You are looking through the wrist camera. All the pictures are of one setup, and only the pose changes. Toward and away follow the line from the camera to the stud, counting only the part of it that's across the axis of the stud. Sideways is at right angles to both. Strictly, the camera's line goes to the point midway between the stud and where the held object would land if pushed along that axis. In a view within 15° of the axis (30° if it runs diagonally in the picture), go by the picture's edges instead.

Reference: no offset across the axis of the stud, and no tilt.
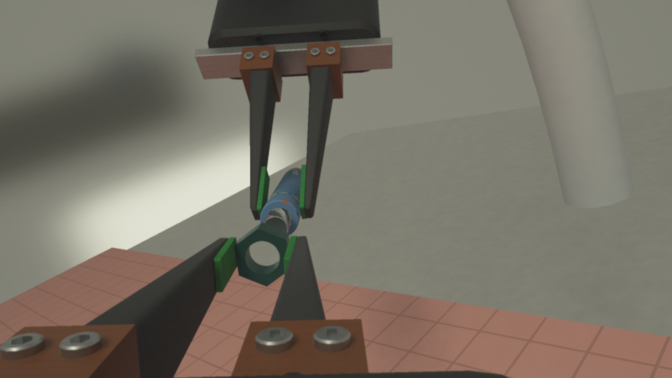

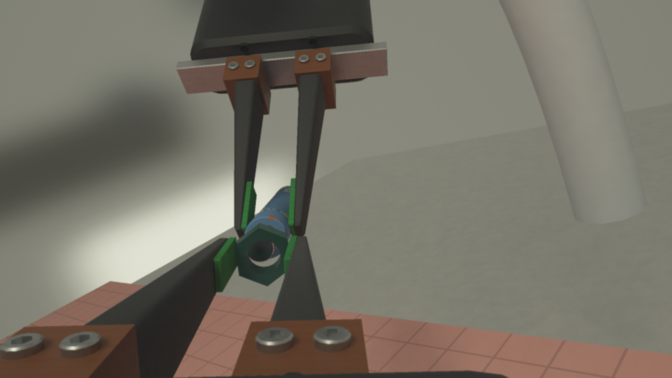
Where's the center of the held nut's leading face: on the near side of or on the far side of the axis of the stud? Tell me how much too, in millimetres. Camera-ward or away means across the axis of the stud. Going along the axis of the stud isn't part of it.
Near side, 1 mm
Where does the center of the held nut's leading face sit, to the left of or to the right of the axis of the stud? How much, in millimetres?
Right, 2 mm
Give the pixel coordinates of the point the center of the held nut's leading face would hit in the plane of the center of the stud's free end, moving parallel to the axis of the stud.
(266, 247)

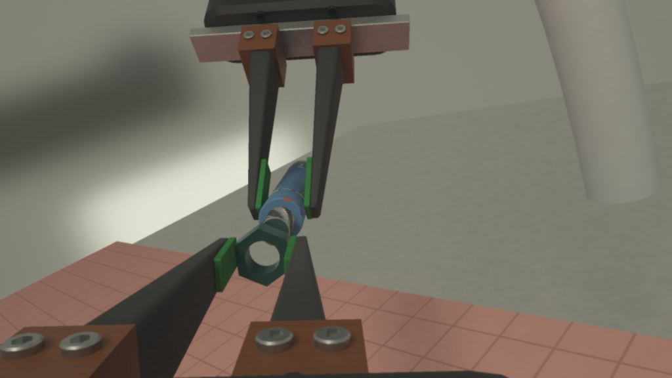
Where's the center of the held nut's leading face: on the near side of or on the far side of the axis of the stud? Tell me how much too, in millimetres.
Far side, 6 mm
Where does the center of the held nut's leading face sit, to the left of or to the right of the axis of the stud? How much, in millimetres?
0 mm
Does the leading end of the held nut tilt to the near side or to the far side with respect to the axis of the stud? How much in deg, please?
Far side, 1 degree
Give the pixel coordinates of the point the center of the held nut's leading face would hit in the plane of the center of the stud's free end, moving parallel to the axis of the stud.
(266, 249)

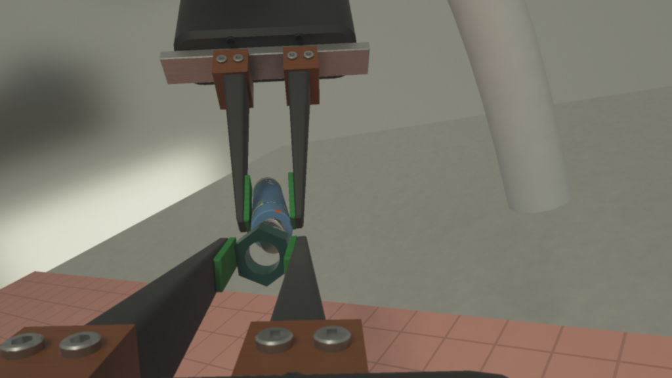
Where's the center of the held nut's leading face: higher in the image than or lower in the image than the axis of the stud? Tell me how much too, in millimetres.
0 mm
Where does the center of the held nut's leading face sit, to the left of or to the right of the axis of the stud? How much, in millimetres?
Left, 3 mm
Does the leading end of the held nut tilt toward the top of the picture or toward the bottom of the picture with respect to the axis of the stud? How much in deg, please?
Up, 1 degree
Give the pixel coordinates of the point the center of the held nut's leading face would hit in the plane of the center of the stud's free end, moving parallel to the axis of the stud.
(265, 239)

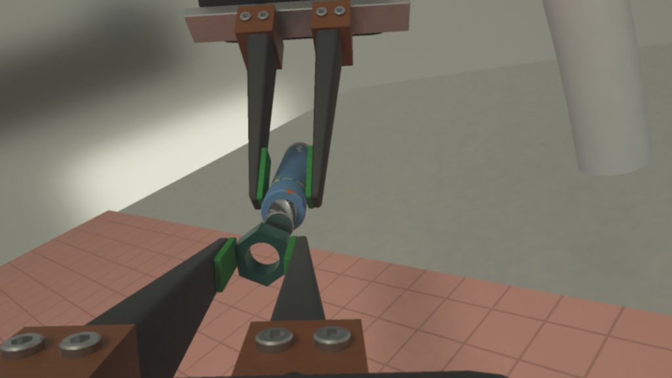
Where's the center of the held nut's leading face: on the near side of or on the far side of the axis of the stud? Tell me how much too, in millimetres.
Far side, 8 mm
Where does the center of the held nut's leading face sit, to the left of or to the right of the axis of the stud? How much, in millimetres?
Left, 2 mm
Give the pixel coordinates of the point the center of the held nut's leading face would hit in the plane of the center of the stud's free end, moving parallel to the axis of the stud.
(267, 246)

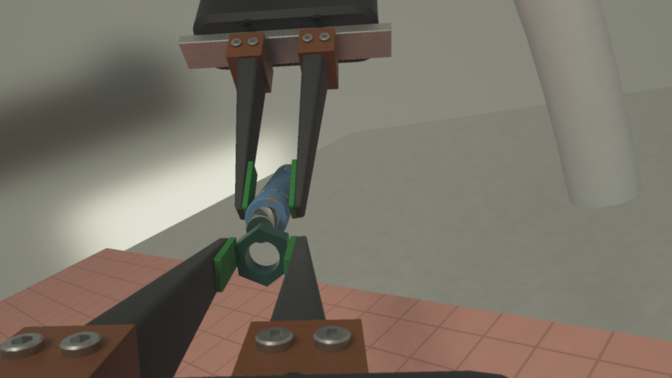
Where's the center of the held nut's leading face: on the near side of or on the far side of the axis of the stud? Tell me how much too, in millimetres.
Far side, 3 mm
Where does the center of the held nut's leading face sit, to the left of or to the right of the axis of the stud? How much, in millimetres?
Right, 5 mm
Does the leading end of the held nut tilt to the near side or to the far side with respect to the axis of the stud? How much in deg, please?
0 degrees
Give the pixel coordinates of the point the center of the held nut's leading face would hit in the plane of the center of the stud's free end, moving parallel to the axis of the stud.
(269, 242)

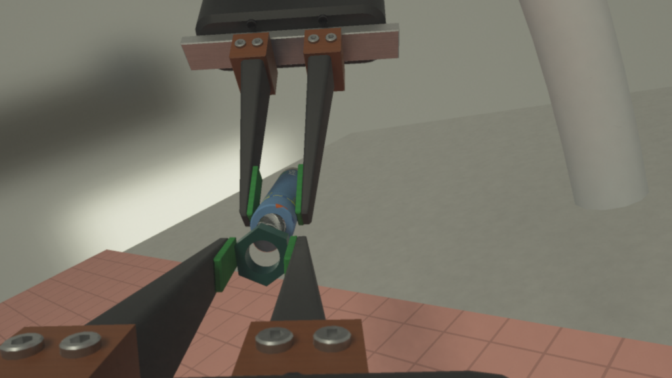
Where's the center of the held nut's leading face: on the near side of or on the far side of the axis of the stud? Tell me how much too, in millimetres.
Far side, 3 mm
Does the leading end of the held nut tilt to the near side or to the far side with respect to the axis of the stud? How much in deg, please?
Far side, 2 degrees
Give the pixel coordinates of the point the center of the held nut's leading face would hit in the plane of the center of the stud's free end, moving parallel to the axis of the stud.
(266, 249)

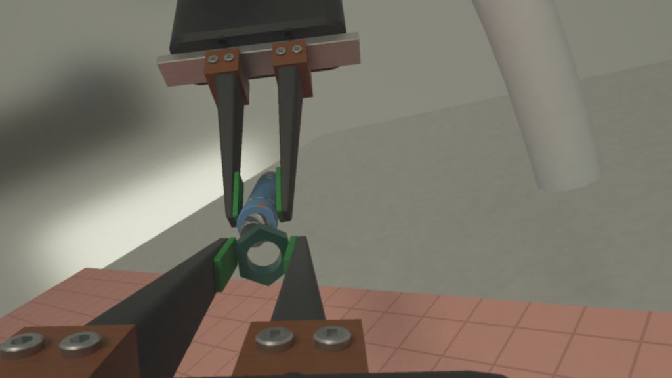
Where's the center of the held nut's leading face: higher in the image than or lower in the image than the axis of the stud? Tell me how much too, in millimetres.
0 mm
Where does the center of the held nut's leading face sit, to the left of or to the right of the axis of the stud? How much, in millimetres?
Right, 5 mm
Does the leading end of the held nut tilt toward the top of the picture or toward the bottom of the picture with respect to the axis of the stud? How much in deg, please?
0 degrees
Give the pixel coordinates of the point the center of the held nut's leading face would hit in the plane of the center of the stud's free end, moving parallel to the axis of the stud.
(267, 233)
